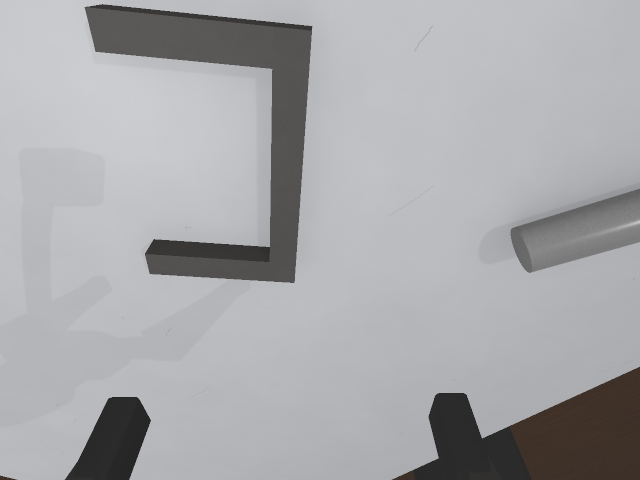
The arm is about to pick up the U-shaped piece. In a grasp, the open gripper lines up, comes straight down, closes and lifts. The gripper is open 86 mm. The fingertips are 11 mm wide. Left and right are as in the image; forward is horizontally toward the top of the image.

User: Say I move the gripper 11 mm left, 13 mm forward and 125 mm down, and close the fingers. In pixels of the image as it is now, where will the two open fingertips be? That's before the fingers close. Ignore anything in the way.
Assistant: [203, 178] and [359, 176]

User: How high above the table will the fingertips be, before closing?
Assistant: 15 mm

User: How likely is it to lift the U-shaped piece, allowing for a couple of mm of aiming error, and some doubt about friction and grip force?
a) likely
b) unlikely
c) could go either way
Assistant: c
